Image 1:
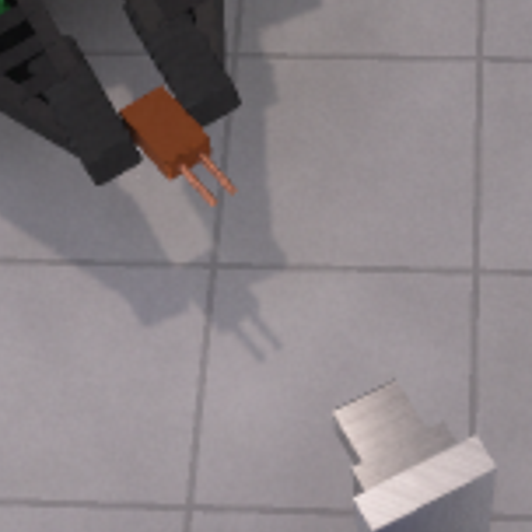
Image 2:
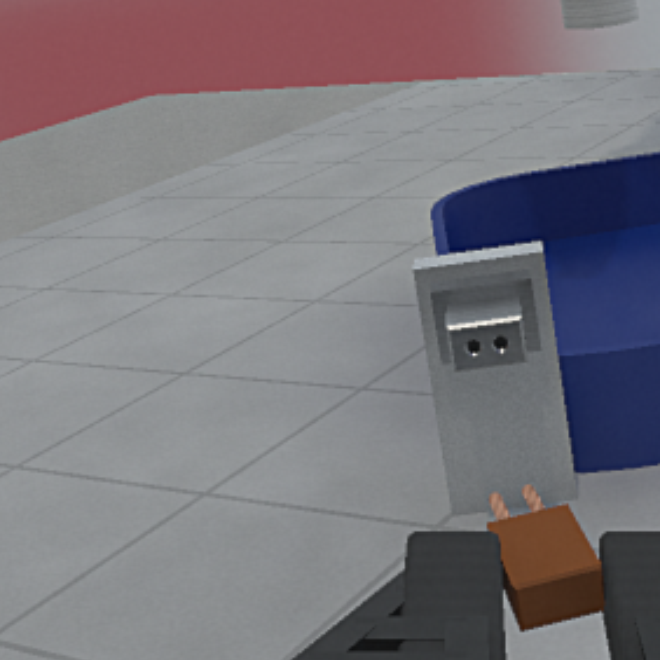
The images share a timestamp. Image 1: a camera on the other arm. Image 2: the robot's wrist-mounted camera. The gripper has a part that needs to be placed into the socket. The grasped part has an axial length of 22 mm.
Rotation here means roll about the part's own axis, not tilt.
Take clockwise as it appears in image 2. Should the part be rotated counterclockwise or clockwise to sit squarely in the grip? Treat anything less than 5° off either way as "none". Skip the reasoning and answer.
clockwise
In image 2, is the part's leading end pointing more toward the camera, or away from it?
away
